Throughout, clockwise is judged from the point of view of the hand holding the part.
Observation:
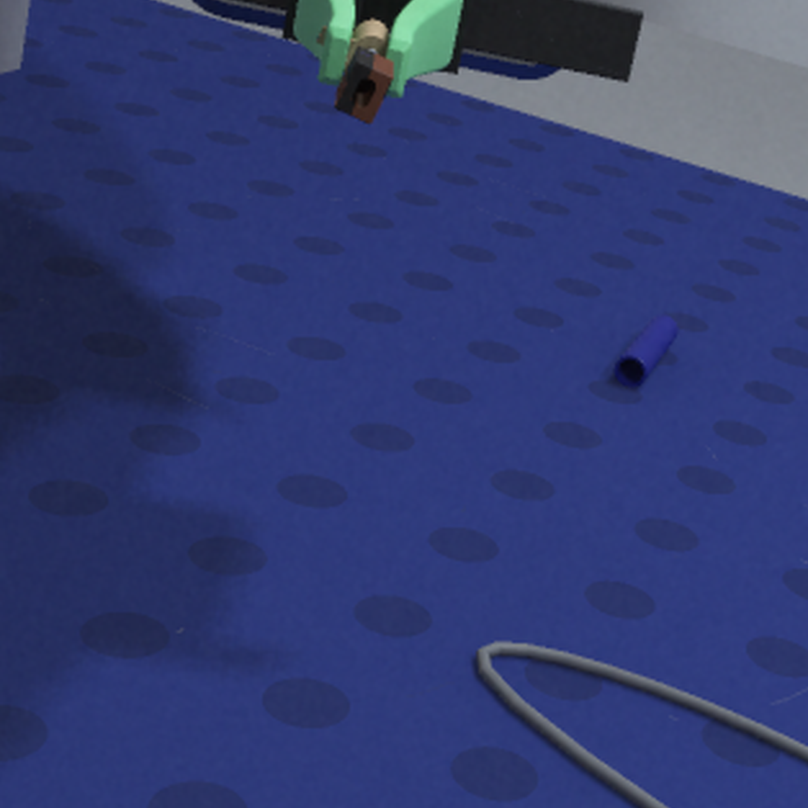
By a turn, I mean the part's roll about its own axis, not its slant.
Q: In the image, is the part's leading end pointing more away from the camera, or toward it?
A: toward
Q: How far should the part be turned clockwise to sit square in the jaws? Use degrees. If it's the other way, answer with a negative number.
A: 14
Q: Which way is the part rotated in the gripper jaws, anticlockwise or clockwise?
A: anticlockwise
